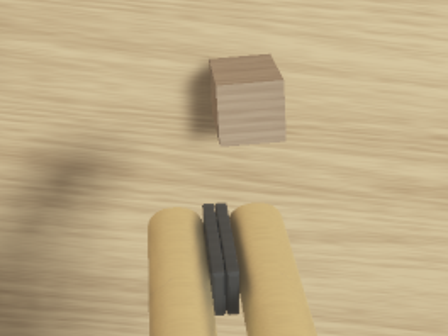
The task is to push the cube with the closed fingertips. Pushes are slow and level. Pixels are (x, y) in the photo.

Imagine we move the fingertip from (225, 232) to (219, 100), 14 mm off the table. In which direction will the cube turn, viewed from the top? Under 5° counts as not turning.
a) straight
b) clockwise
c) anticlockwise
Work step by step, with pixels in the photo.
In the photo, it goes mostly up.
The center of mass is at (246, 98). Projected to the push's height, it's at (247, 103).
The push's line passes left of the center of mass.
Pushing up, left of the center of mass, turns it clockwise.
Answer: b
